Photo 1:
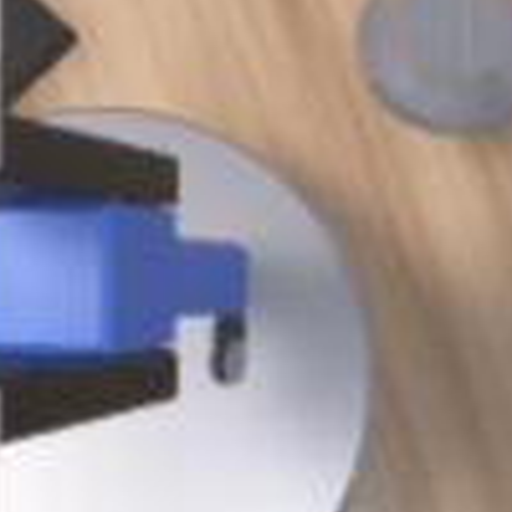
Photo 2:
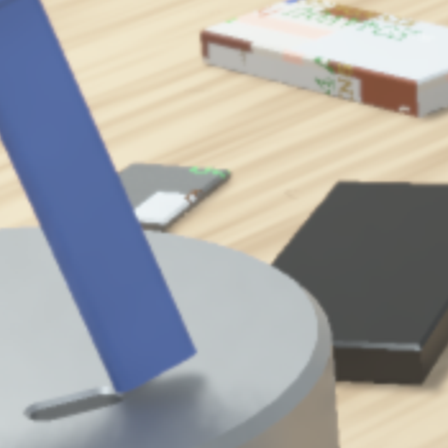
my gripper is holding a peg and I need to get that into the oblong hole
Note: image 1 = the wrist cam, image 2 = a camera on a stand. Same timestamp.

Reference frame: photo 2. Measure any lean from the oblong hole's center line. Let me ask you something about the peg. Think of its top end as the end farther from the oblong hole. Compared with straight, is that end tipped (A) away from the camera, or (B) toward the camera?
A

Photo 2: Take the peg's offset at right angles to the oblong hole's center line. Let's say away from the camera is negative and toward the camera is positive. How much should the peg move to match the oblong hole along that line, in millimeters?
+3.2 mm

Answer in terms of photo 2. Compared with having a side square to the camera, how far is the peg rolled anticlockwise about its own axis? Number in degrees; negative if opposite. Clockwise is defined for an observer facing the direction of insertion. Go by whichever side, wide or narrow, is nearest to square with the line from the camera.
14

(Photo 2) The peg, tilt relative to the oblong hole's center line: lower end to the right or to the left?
Right

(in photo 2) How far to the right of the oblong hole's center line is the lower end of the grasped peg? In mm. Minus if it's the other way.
10.4
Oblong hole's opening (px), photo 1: [228, 345]
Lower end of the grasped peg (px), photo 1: [234, 277]
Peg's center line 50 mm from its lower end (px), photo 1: [116, 277]
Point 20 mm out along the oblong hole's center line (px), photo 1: [219, 320]
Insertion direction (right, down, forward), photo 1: [0.14, 0.22, 0.97]
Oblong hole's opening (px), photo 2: [75, 403]
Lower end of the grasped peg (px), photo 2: [156, 371]
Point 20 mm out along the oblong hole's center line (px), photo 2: [57, 252]
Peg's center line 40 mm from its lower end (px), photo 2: [24, 78]
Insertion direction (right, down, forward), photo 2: [0.12, 0.89, 0.44]
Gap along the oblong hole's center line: 1.7 mm
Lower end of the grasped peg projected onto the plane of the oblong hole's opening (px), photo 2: [157, 384]
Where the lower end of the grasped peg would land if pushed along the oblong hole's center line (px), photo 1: [235, 280]
